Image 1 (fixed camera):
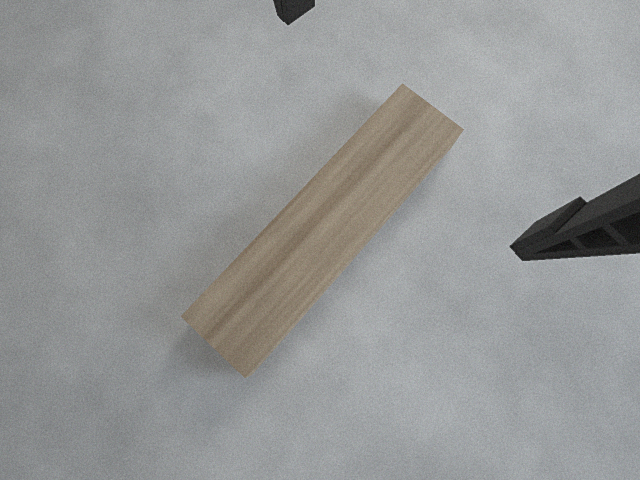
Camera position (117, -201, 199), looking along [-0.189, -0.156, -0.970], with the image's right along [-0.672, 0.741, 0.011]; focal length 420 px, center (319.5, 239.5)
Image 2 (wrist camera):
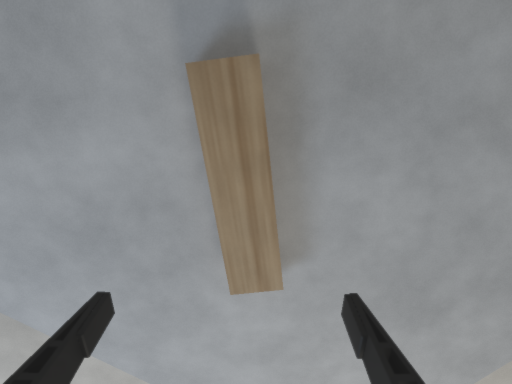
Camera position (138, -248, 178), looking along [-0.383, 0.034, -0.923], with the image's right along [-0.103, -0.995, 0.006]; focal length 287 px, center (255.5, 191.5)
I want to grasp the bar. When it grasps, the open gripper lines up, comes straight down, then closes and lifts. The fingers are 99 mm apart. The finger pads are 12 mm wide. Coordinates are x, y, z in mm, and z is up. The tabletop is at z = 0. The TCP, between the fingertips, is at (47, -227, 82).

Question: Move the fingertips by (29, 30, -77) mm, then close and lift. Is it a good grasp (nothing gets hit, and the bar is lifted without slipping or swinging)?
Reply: No

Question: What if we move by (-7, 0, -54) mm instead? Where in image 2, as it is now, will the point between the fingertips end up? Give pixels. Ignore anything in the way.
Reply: (237, 247)

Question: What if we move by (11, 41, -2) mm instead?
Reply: (130, 288)

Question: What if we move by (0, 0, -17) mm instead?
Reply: (230, 277)

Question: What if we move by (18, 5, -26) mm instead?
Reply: (217, 237)
